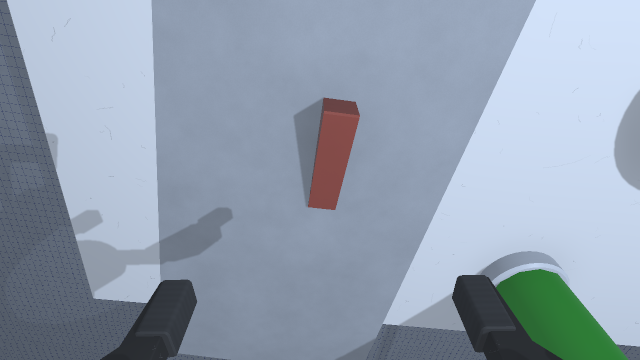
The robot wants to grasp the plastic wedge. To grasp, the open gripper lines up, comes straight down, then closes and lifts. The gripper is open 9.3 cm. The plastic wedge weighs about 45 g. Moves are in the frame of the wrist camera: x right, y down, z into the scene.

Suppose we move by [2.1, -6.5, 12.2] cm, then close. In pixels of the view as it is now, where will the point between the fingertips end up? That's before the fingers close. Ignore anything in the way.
[351, 144]

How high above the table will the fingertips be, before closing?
4.3 cm

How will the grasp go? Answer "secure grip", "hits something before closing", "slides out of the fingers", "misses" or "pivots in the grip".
misses
